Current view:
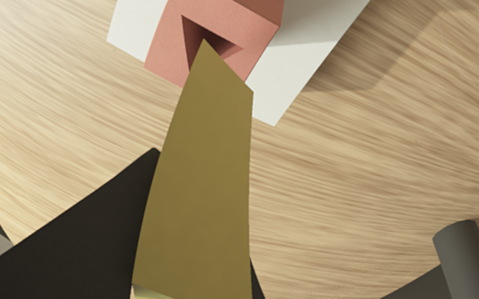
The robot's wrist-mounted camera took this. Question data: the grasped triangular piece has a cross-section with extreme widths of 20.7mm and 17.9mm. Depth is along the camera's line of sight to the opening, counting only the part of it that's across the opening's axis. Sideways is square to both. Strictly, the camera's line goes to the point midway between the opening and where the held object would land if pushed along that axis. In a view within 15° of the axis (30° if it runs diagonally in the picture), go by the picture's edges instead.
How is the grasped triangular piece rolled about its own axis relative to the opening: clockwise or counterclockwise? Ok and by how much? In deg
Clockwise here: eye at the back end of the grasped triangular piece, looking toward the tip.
23 deg clockwise

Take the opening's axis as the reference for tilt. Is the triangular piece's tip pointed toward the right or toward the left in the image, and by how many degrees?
Toward the left, 3°

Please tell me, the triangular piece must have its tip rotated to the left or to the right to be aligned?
To the right.

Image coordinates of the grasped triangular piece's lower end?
x=213, y=77

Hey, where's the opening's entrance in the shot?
x=204, y=48

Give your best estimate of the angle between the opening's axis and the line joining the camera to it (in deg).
32

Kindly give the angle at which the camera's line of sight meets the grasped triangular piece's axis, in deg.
36

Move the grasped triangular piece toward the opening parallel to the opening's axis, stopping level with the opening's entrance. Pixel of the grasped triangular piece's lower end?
x=223, y=53
